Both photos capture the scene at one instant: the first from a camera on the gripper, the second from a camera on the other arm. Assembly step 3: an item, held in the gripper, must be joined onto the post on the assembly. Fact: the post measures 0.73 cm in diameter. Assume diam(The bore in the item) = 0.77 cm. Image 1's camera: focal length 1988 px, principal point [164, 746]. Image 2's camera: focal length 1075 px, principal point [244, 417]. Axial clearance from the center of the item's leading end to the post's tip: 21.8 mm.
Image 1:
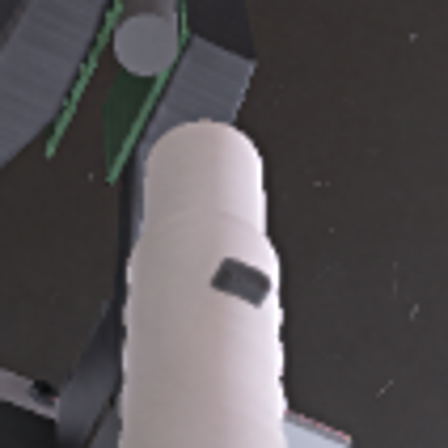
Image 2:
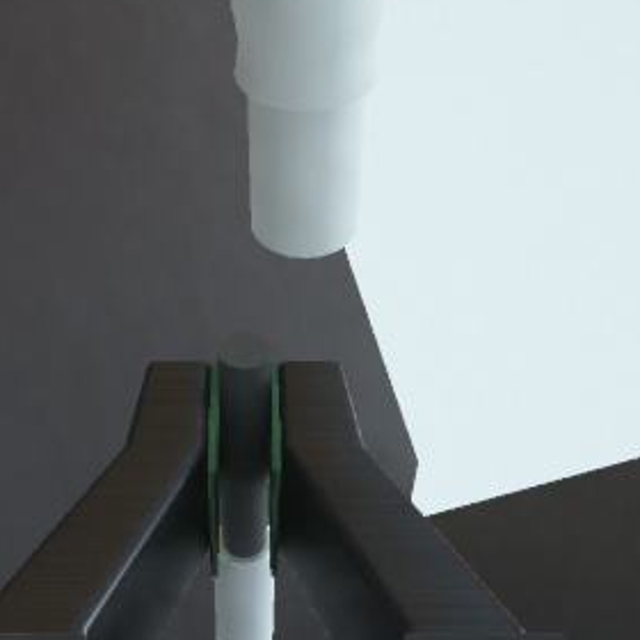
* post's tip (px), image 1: [146, 45]
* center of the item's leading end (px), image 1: [203, 174]
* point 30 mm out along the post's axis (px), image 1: [151, 174]
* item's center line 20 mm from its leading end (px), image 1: [203, 274]
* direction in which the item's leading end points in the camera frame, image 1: [0.02, -0.71, 0.71]
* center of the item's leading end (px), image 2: [304, 225]
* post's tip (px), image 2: [244, 349]
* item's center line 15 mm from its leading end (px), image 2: [306, 115]
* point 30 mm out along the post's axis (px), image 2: [244, 159]
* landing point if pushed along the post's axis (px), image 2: [297, 357]
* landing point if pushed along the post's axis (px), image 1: [196, 81]
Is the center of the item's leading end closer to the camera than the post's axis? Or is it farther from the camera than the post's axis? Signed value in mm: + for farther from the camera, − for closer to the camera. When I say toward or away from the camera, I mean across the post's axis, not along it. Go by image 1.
4.8
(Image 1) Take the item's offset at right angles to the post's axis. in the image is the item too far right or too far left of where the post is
too far right
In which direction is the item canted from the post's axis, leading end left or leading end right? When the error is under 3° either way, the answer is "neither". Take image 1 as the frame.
neither
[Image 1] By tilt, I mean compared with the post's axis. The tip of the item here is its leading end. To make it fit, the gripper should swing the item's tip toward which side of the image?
Left
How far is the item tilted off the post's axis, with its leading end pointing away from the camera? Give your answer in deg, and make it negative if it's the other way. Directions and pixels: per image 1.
-1
